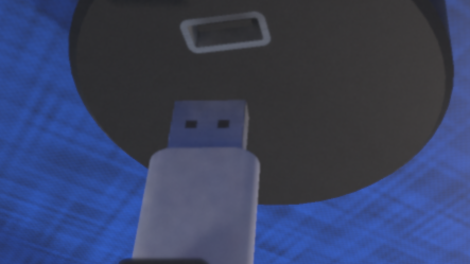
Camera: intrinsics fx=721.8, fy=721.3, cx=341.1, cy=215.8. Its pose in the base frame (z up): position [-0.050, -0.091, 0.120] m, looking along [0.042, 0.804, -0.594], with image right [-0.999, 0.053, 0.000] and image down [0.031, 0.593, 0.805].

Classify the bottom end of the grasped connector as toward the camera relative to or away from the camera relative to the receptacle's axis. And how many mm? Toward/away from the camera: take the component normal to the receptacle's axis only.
Away, 7.2 mm

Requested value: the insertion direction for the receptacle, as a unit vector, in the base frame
[0.00, 0.00, -1.00]

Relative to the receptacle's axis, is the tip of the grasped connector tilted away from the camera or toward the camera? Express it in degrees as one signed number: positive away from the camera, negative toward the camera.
0

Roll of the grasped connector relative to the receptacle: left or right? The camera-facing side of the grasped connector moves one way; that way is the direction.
Right

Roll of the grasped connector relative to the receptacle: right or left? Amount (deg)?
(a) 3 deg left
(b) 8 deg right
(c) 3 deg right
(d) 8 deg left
b

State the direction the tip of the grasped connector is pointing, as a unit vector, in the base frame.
[0.02, 0.00, -1.00]

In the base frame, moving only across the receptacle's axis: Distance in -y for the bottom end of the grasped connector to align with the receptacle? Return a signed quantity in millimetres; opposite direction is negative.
6.8

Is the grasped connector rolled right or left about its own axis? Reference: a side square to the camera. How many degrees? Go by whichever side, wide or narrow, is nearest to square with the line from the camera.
Left, 13 deg

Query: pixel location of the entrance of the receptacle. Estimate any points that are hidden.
(225, 32)

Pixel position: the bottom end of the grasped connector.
(212, 109)

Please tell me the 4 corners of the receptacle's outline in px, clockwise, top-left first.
(186, 25), (257, 17), (264, 39), (195, 47)

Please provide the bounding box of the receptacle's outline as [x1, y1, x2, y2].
[186, 17, 264, 47]

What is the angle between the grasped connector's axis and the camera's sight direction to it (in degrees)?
46 deg

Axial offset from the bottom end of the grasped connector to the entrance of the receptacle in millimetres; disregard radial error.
11.5 mm

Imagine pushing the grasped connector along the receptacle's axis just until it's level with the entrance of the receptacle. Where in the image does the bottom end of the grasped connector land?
(219, 63)
